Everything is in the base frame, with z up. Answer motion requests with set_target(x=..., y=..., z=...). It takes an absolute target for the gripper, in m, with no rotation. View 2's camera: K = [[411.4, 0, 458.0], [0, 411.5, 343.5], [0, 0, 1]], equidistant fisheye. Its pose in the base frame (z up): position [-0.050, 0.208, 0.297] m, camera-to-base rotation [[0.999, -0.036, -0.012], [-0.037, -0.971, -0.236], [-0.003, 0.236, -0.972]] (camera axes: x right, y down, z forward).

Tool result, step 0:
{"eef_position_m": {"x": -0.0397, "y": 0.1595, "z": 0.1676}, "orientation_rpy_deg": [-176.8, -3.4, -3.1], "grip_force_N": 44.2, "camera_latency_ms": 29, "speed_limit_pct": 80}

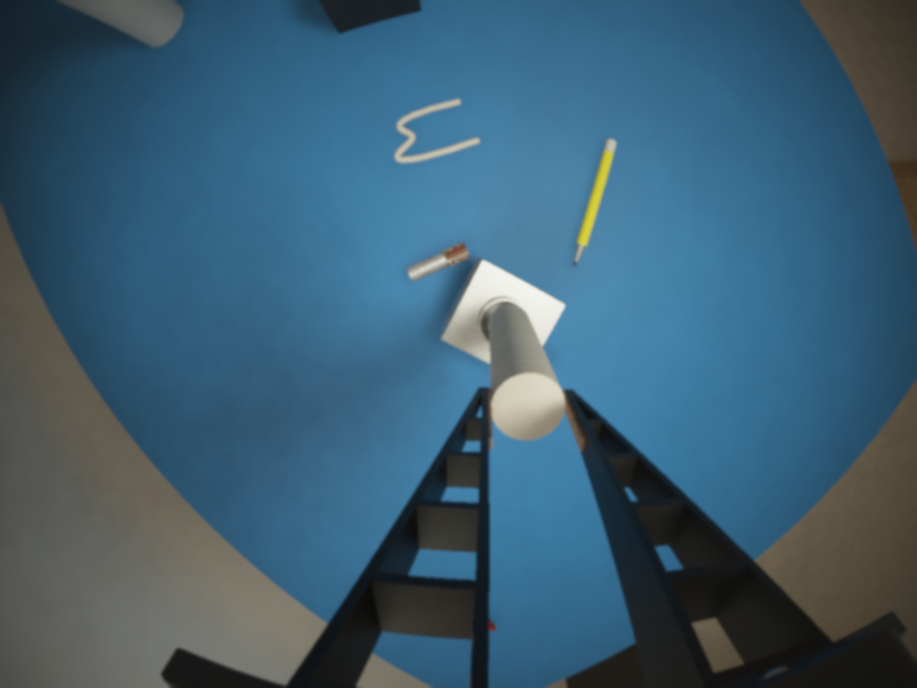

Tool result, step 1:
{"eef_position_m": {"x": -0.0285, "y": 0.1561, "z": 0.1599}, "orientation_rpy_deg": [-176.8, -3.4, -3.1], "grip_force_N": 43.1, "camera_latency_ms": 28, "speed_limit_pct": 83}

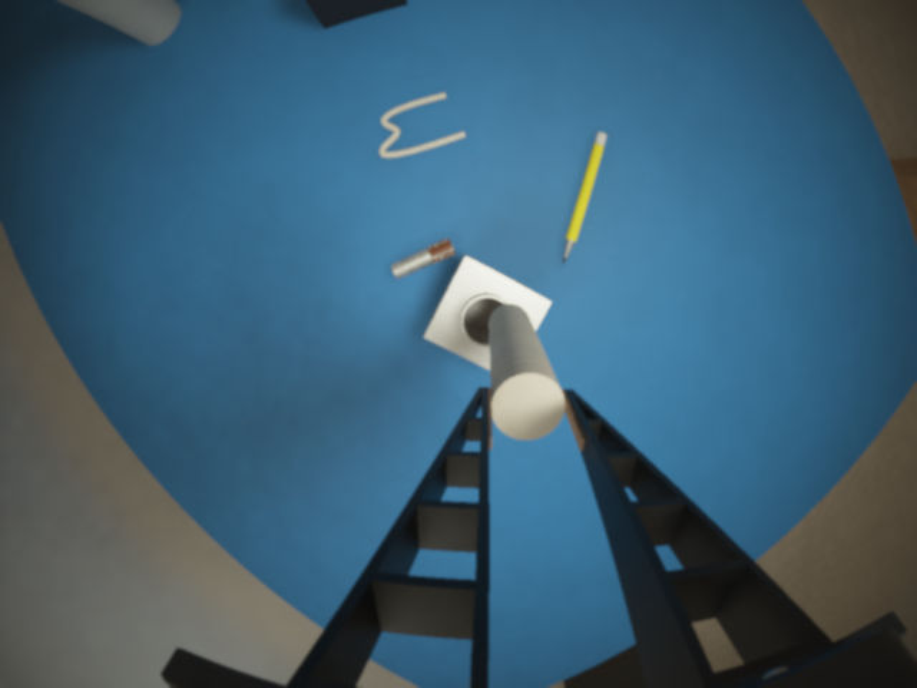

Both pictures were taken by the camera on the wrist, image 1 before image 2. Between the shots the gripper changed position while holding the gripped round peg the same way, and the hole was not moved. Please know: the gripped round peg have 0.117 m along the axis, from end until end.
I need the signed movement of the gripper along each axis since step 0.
{"x": 0.0112, "y": -0.0034, "z": -0.0077}

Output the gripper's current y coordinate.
0.1561 m

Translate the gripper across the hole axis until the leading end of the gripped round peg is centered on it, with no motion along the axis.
set_target(x=-0.0415, y=0.1567, z=0.1599)

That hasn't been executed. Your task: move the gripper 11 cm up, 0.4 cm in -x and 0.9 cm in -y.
set_target(x=-0.0325, y=0.1471, z=0.2699)
